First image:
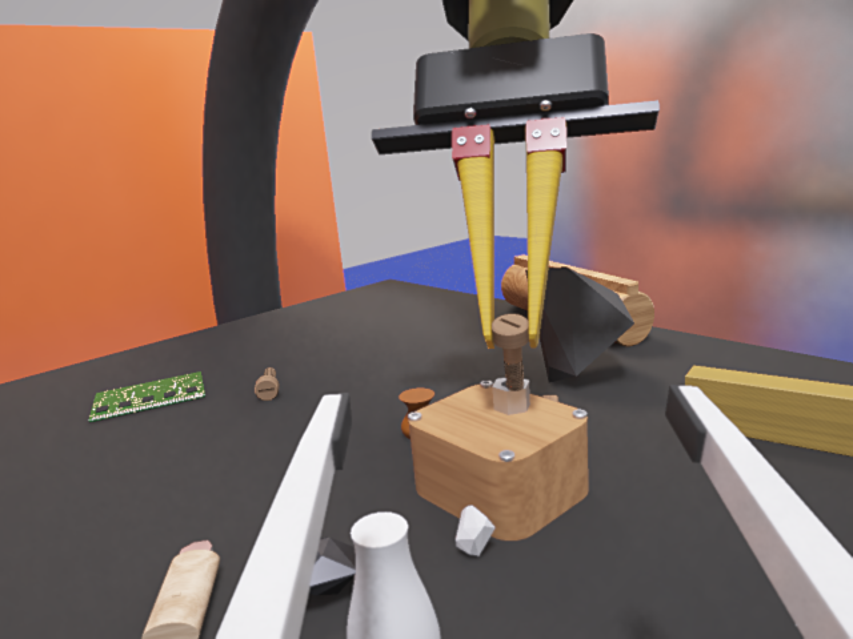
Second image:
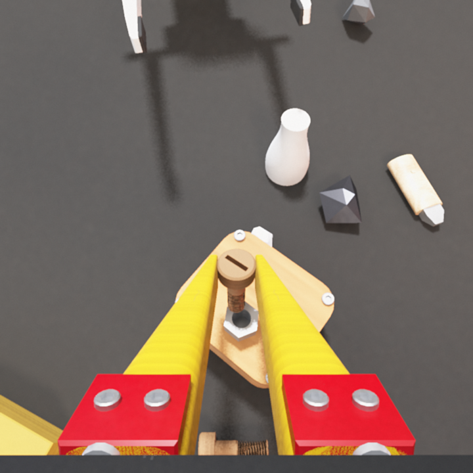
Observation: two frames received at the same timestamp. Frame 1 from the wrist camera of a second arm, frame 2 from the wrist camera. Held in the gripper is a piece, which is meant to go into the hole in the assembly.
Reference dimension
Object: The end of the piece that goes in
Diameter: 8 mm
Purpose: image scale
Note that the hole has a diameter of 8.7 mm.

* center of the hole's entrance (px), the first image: (510, 383)
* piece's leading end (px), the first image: (515, 386)
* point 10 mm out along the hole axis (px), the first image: (509, 362)
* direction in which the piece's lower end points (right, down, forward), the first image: [0.15, 0.84, 0.53]
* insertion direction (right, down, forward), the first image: [0.09, 0.95, 0.28]
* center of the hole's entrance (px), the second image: (241, 318)
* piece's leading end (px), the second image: (236, 305)
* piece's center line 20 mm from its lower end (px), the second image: (236, 281)
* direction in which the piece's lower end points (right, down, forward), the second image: [0.00, 0.64, 0.77]
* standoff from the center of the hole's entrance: 1.1 mm
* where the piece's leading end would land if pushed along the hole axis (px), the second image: (236, 305)
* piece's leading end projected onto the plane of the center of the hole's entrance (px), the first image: (515, 388)
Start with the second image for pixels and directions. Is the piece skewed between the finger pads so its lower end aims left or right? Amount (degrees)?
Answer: 0.2° left
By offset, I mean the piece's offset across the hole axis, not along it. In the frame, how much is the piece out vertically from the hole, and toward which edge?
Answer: 5.7 mm, toward the top edge
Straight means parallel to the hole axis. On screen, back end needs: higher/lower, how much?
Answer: Lower, 15.7°
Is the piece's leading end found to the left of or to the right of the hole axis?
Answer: left
